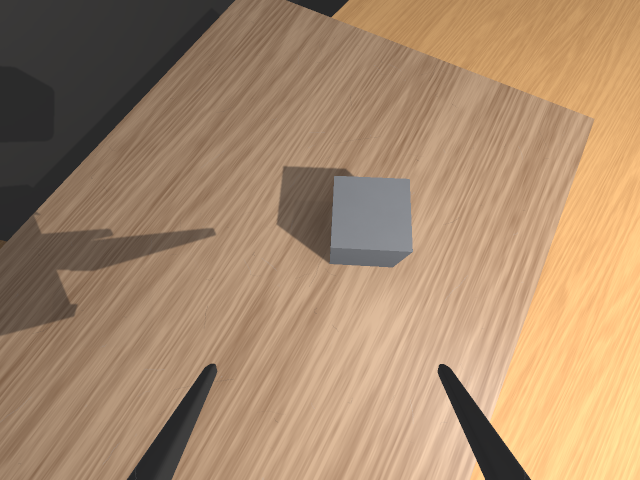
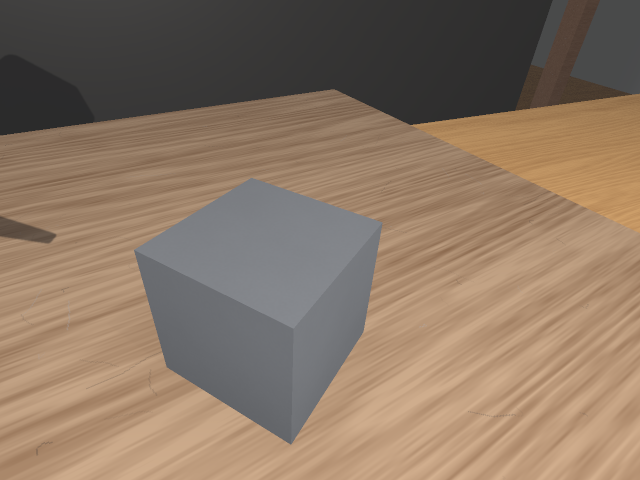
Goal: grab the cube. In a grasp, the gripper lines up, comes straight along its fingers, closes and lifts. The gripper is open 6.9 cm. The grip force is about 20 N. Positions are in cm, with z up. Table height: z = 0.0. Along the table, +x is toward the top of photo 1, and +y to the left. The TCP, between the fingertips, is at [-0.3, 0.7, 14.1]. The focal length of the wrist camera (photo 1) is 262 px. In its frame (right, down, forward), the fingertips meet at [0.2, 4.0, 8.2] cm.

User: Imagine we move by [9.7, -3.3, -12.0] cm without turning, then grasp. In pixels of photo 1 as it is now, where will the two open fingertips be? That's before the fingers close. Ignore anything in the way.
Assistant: [323, 218] and [404, 218]

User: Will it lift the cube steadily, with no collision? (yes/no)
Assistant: yes

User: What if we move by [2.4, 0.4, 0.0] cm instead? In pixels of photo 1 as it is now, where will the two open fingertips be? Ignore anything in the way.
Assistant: [214, 291] and [417, 290]
